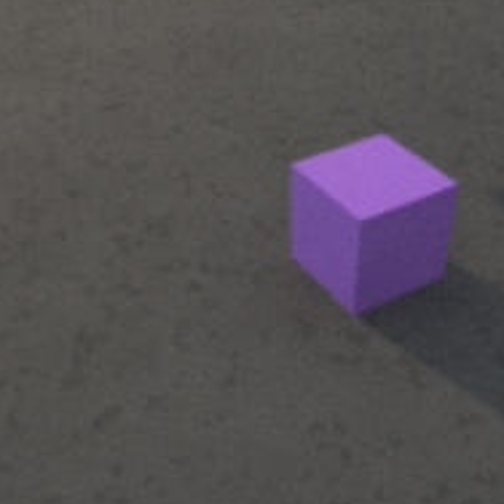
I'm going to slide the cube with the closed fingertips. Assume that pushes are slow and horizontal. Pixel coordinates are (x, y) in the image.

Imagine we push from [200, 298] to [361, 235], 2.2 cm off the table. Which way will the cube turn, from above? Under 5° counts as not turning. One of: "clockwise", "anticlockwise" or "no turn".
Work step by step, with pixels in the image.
In the image, it goes mostly right.
The center of mass is at [368, 221]. Projected to the push's height, it's at [369, 209].
The push's line passes below the center of mass.
Pushing right, below the center of mass, turns it counterclockwise.
Answer: anticlockwise
